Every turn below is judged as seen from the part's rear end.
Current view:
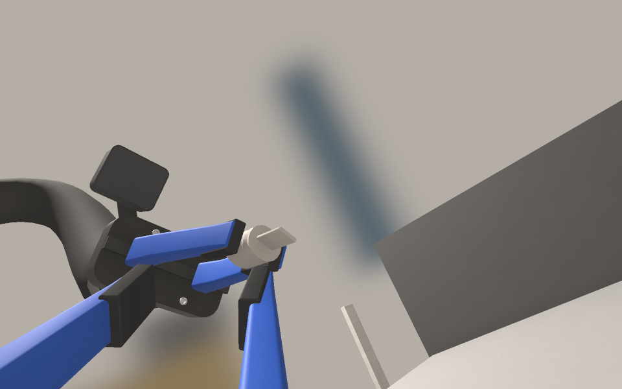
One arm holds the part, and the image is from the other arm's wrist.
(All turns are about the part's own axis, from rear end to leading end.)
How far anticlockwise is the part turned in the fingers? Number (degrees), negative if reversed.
+13
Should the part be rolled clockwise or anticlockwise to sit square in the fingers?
clockwise
